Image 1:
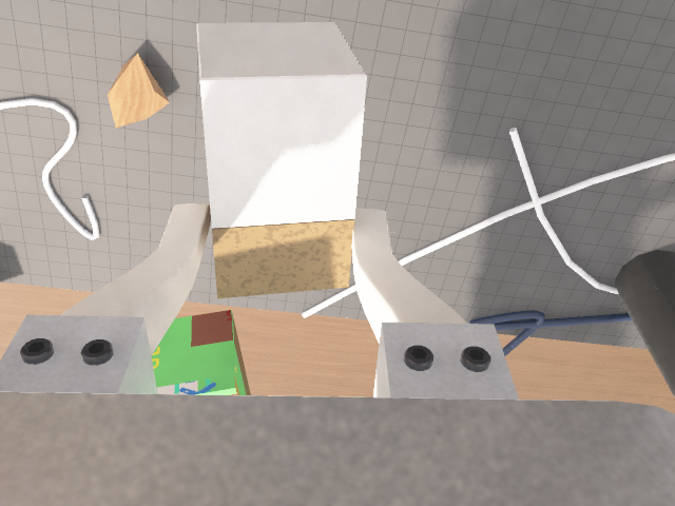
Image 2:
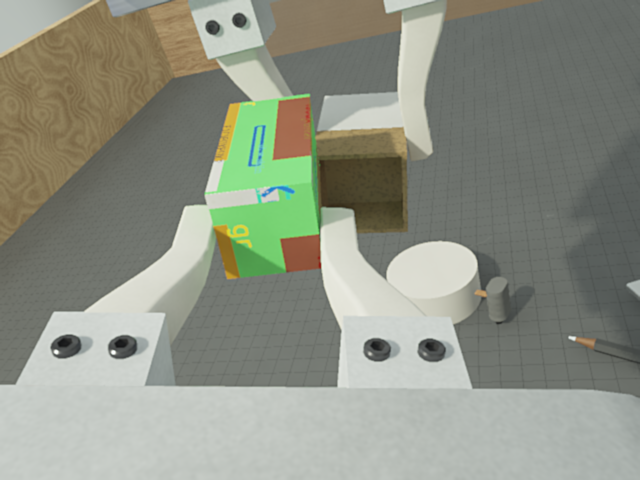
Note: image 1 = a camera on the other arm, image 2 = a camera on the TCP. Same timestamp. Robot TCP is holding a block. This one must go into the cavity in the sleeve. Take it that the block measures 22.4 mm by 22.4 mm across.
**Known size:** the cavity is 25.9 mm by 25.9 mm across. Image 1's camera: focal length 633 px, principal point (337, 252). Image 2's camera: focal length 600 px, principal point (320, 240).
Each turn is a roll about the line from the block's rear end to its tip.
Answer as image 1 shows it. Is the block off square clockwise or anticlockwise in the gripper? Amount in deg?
clockwise, 9 degrees

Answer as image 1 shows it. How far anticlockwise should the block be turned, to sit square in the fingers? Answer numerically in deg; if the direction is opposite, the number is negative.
+9

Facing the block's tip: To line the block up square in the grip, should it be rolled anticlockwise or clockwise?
anticlockwise

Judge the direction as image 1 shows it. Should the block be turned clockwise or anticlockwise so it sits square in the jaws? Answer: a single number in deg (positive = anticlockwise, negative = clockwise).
+9
